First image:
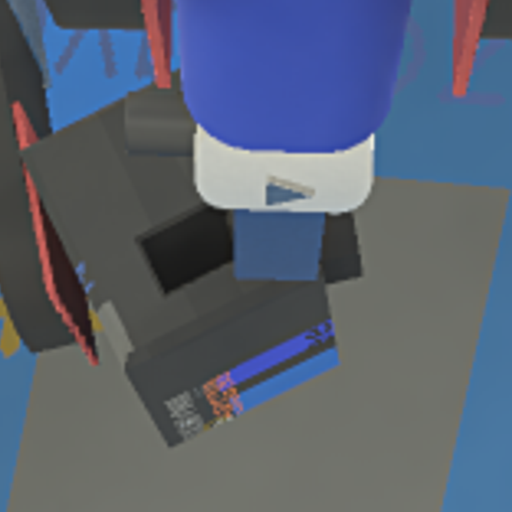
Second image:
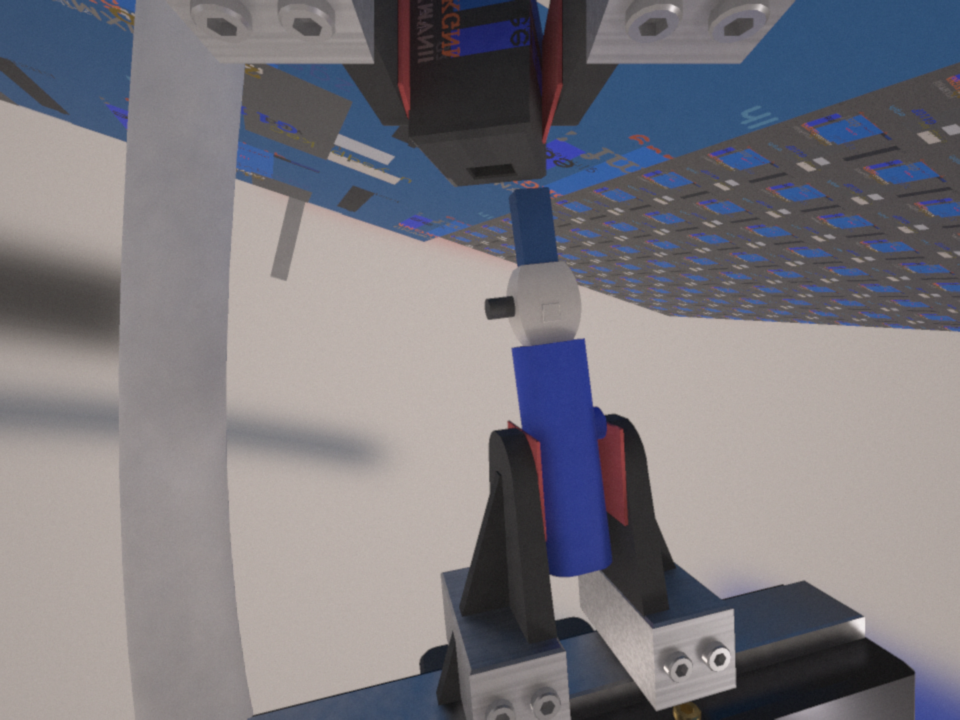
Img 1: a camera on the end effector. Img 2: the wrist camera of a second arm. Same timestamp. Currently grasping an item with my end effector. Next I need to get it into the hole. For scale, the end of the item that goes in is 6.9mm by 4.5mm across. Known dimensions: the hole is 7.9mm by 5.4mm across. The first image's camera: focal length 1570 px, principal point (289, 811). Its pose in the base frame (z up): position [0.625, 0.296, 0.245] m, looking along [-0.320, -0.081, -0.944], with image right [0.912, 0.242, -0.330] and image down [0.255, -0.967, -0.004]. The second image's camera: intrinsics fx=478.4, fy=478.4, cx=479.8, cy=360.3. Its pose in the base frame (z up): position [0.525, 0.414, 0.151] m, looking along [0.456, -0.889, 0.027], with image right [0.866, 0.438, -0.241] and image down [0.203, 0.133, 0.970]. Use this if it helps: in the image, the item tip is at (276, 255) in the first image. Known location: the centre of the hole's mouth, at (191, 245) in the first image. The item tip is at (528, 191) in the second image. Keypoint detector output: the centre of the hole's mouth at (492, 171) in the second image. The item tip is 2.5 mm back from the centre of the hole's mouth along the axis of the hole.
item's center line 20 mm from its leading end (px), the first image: (283, 141)
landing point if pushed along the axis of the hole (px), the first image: (279, 267)
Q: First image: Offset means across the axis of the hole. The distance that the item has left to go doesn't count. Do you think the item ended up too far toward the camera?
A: Yes
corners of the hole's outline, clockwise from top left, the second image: (468, 168), (510, 164), (515, 175), (475, 178)
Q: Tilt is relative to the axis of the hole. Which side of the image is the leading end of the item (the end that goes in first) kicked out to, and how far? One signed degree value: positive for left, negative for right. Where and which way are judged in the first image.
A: 7°
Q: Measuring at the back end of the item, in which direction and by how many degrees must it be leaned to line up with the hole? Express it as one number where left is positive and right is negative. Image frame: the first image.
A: +7°
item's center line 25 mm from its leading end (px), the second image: (544, 319)
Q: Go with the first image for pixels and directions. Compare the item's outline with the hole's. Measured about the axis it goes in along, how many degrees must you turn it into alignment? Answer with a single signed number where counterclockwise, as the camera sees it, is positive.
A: +27 degrees
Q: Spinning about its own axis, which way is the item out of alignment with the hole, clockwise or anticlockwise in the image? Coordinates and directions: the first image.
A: It's out clockwise.
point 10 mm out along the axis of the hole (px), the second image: (492, 225)
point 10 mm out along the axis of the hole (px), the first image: (172, 194)
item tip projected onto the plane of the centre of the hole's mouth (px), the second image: (528, 178)
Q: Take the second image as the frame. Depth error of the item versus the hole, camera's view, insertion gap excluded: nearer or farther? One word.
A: farther
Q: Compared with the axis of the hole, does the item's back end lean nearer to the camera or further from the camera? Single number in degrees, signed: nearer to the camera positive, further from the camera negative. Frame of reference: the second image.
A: -2
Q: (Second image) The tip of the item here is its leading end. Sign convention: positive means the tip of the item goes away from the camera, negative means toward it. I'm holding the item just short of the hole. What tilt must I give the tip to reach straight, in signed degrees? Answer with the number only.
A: 2
